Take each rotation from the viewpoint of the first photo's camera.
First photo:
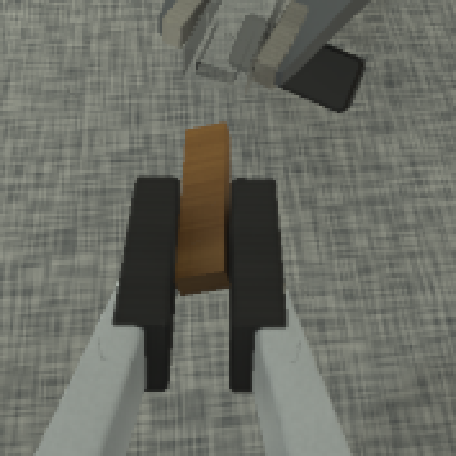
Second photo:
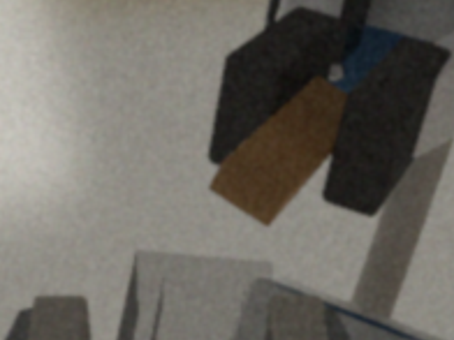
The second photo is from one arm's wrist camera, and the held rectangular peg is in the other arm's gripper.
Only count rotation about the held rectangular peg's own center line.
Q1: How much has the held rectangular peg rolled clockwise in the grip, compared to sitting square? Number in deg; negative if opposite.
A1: -15.9
